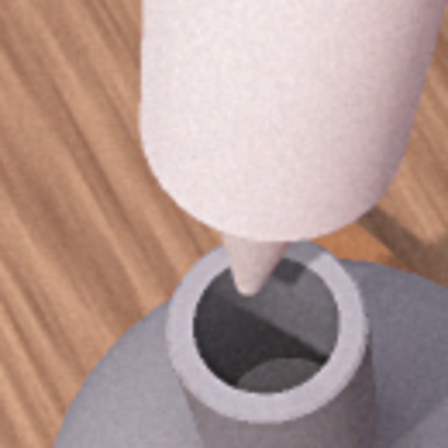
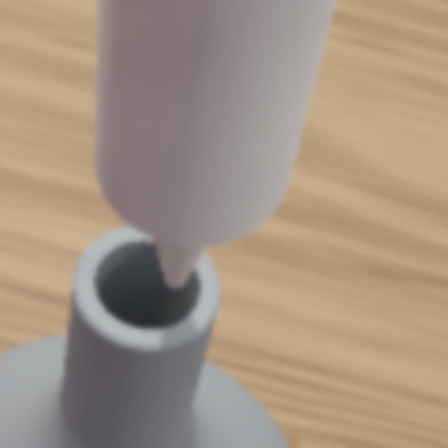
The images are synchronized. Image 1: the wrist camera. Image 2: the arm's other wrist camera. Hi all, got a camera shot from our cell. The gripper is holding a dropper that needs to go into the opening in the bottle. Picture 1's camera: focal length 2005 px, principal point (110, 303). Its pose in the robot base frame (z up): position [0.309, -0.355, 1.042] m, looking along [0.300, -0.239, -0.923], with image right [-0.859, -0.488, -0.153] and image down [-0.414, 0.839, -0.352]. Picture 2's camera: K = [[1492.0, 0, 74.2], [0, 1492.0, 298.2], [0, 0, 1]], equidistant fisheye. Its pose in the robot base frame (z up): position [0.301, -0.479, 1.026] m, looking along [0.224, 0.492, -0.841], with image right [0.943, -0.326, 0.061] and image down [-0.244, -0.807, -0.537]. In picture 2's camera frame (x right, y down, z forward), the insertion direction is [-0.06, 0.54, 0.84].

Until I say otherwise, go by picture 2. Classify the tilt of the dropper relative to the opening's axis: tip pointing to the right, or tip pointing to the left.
Right
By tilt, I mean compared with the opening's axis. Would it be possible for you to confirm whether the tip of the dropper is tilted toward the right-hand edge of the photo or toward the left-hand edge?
It is tilted toward the right-hand edge.
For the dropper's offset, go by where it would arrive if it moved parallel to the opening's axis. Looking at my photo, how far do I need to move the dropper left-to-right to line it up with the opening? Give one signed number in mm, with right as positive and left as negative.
-2.9 mm
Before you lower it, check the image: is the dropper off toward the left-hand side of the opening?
No
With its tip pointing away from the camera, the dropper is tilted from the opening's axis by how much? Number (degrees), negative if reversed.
9
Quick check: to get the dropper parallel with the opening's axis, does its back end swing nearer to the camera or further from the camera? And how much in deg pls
Further, 9°
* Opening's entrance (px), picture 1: (266, 324)
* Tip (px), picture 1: (248, 282)
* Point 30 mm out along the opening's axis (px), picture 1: (230, 173)
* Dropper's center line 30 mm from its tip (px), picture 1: (277, 98)
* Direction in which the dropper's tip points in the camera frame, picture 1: [0.00, 0.41, 0.91]
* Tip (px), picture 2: (175, 278)
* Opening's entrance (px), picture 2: (147, 284)
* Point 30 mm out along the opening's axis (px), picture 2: (179, 111)
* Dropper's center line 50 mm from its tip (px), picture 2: (212, 17)
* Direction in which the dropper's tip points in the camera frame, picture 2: [0.00, 0.41, 0.91]
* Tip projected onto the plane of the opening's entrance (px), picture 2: (172, 292)
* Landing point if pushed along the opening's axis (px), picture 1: (251, 294)
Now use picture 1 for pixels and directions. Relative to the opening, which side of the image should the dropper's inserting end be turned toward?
Right
